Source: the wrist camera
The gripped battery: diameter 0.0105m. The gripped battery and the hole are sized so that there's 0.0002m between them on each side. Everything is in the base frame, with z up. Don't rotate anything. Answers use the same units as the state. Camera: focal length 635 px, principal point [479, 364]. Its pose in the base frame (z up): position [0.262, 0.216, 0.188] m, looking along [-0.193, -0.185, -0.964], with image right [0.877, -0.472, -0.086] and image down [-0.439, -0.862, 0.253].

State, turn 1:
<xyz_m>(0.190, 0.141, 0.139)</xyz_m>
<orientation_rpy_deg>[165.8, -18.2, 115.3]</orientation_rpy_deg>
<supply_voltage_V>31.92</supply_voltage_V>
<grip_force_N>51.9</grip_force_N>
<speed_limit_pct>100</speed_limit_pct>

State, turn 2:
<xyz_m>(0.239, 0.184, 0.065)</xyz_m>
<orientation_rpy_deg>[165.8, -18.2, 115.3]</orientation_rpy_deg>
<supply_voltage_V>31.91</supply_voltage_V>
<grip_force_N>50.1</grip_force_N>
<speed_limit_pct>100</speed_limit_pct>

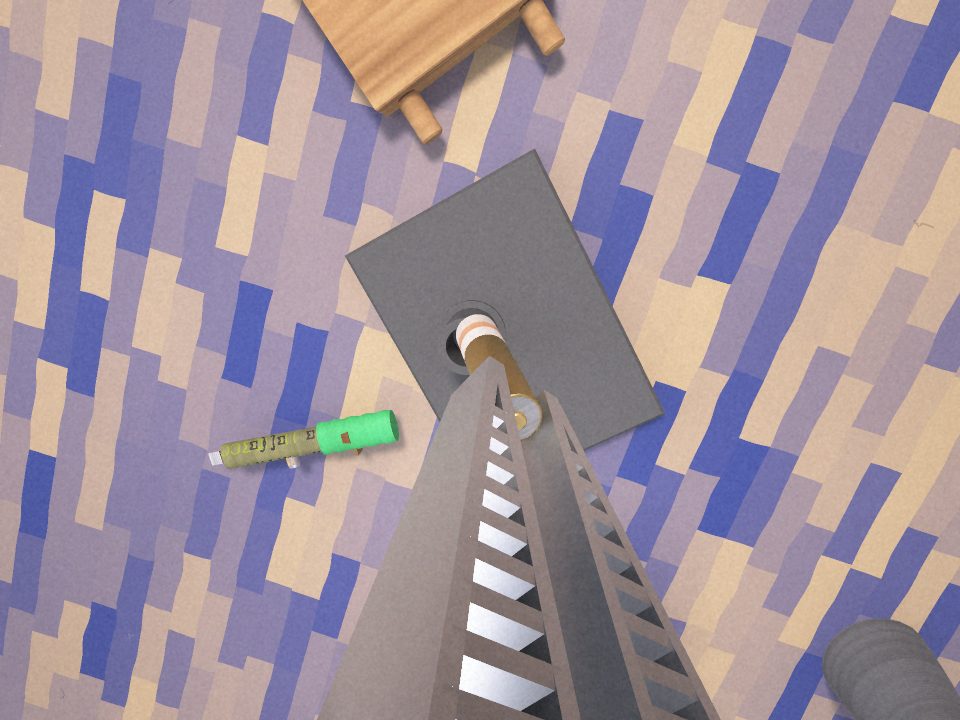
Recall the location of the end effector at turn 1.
(0.190, 0.141, 0.139)

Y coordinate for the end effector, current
0.184 m

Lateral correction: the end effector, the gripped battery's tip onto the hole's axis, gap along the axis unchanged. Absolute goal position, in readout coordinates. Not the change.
(0.233, 0.181, 0.065)
